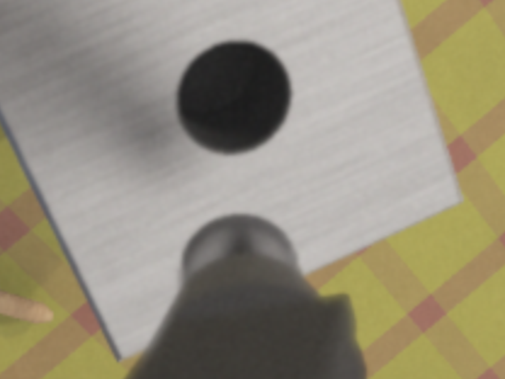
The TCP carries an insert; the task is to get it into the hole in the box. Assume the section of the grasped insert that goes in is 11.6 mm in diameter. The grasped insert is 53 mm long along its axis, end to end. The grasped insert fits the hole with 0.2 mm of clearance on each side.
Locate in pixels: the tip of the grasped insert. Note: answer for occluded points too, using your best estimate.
[239, 269]

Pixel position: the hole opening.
[234, 98]

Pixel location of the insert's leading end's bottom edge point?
[241, 322]

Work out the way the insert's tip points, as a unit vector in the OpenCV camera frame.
[-0.11, -0.31, 0.94]

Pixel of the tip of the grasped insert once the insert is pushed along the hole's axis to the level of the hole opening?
[194, 196]

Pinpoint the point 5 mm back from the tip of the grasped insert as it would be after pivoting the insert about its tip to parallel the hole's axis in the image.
[252, 291]

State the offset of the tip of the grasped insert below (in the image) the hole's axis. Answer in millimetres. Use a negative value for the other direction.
10.7

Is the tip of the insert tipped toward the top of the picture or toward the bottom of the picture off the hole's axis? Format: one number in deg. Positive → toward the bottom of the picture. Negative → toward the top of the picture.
6

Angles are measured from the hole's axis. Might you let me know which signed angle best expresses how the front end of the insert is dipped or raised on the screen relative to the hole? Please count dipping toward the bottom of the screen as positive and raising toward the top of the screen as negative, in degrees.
+6°

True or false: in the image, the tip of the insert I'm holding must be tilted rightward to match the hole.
False

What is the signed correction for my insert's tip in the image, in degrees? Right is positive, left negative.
-12°
